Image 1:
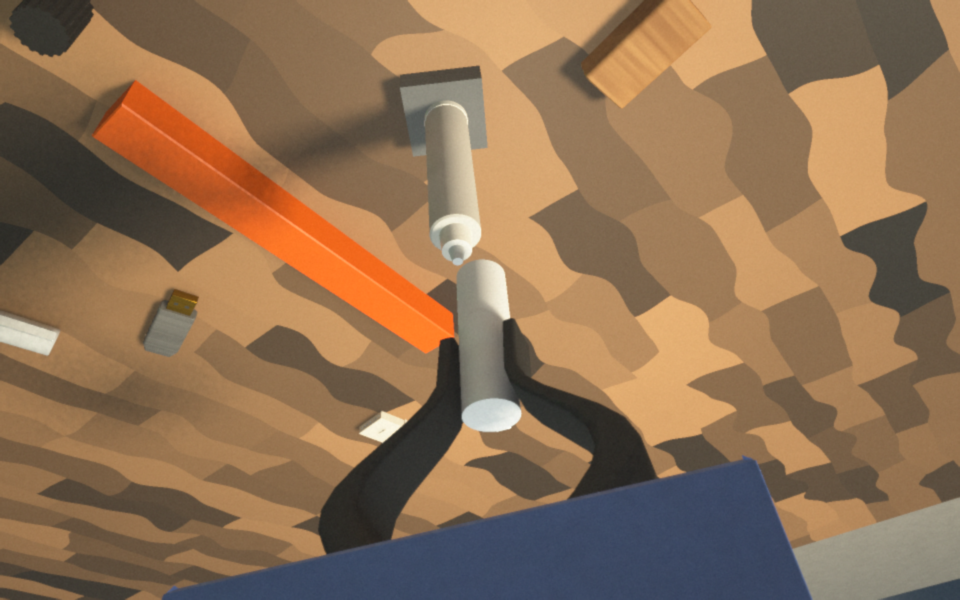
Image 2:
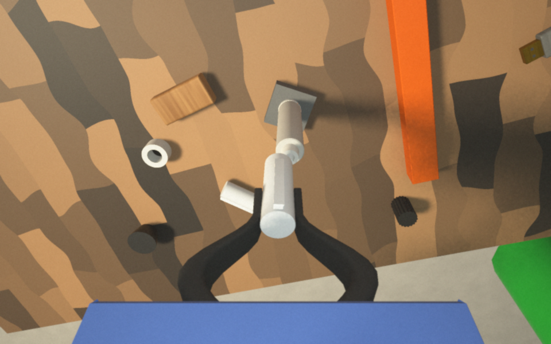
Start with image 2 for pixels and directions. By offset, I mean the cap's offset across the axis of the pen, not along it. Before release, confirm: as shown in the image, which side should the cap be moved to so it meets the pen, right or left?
Right
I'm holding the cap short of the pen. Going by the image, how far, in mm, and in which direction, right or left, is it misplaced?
6 mm, left
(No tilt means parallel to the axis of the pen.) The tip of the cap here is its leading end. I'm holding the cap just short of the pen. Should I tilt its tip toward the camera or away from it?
Away from the camera.
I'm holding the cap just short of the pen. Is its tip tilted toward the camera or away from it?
Toward the camera.
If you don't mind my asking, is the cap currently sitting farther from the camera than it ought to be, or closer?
closer
